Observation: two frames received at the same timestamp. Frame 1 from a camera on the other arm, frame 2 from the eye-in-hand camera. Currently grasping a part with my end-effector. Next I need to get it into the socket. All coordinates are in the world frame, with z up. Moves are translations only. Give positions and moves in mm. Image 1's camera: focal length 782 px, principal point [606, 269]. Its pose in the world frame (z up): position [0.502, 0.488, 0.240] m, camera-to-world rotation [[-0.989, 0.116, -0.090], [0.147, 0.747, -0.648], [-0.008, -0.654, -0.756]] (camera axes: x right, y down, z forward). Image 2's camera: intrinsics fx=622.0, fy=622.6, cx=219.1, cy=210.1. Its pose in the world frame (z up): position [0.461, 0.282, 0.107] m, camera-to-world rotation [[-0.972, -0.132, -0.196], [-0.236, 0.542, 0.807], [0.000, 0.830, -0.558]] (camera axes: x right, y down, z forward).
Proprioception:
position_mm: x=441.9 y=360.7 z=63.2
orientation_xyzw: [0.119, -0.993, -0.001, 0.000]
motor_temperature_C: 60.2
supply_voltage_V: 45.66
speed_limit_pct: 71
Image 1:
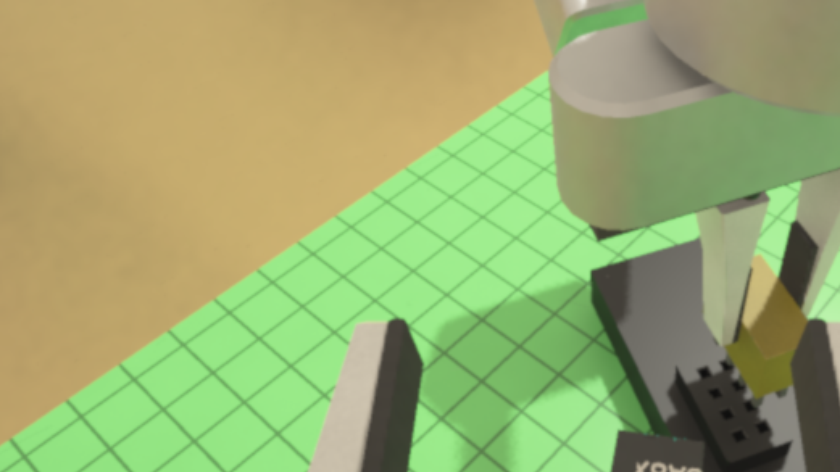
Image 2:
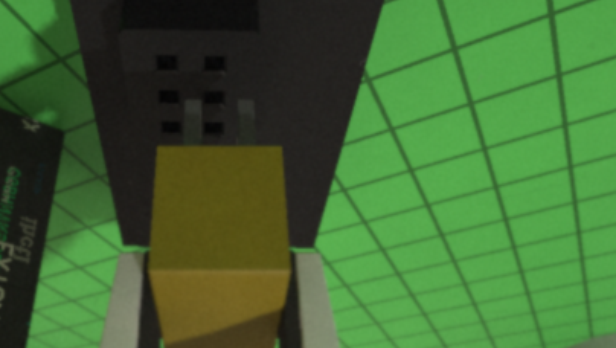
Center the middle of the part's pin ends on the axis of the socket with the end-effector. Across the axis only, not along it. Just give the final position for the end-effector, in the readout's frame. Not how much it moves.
x=446.3 y=364.2 z=63.2

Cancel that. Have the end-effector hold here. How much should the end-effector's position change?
x=0.0 y=0.0 z=0.0
